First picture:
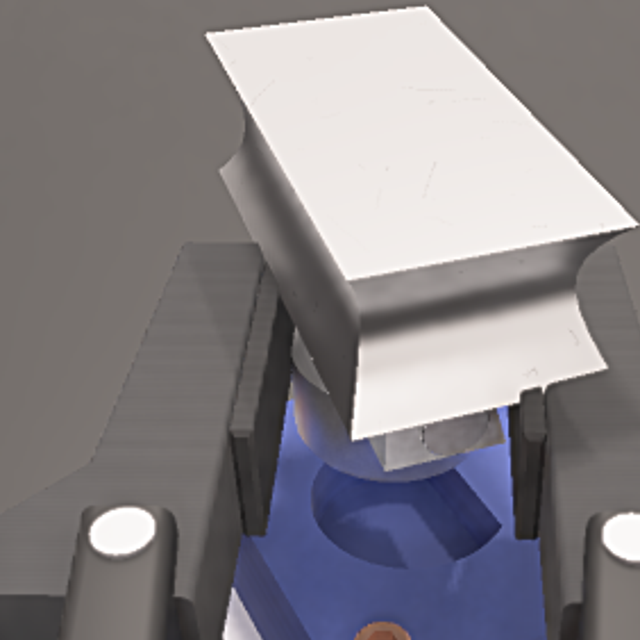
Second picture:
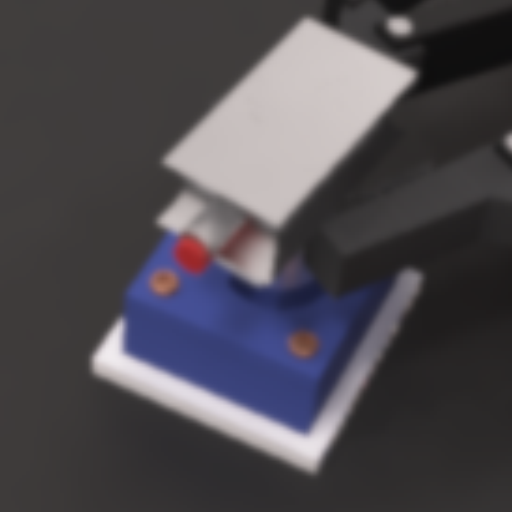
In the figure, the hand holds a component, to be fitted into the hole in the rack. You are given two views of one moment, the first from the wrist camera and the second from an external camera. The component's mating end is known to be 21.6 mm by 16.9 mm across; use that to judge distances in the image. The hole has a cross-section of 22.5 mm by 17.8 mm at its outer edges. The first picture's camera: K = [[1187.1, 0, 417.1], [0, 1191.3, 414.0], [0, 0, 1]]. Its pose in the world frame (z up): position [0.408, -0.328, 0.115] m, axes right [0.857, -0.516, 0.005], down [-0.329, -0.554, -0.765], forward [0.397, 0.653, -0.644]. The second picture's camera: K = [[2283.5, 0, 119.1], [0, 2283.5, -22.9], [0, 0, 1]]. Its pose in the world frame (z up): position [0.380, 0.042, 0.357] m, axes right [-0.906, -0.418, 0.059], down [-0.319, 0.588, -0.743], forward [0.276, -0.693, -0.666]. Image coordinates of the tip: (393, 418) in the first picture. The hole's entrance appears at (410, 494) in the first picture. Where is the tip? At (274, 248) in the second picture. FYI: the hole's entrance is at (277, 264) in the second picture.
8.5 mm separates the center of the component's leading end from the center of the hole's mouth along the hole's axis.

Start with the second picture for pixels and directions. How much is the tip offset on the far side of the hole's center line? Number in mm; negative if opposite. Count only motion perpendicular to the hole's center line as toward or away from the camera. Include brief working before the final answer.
The second picture: tip at (274, 248), hole at (277, 264)
The first picture: tip at (393, 418), hole at (410, 494)
Let g be the gap along the axis, d the offset away from the second picture's camera, and s the offset to the right in the second picture
s ≈ -1.0 mm
In the second picture it looks 3.0 mm out along the axis: 0.66 g + 0.75 d = 3.0
In the first picture it looks 8.3 mm out along the axis: 0.72 g - 0.48 d - 0.5 s = 8.3
Solving: g = 8.5 mm, d = -3.5 mm
Answer: -3.5
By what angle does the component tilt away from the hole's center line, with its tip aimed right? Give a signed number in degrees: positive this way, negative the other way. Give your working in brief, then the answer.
Tip at (274, 248)
30 mm back along its center line: (290, 137)
If it were straight, that would be at (291, 138)
The difference has a component of 1.7 px left
At about 5.52 px/mm, that's 1.7 / 5.52 = 0.3 mm
Its back end leans asin(0.3 / 30) = 1° that way, so its tip points right
Answer: 1
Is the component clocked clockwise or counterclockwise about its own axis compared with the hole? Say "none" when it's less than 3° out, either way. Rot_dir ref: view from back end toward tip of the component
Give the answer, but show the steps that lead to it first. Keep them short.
Across its tip, its midline runs from (239, 228) to (310, 267)
Matched to the hole, that would run from (236, 232) to (313, 264)
So it's rolled about 8° clockwise
Answer: Clockwise
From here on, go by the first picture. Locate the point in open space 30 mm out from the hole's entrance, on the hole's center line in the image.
(410, 268)
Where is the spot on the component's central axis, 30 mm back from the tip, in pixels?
(394, 171)
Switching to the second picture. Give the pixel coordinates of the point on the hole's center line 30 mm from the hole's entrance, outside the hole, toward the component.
(294, 158)
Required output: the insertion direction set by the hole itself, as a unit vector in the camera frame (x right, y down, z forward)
[-0.06, 0.74, 0.67]
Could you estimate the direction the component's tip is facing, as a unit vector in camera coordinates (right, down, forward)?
[-0.05, 0.75, 0.66]
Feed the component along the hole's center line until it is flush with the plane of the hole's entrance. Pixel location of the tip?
(270, 277)
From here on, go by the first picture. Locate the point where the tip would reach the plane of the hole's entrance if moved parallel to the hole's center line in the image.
(394, 475)
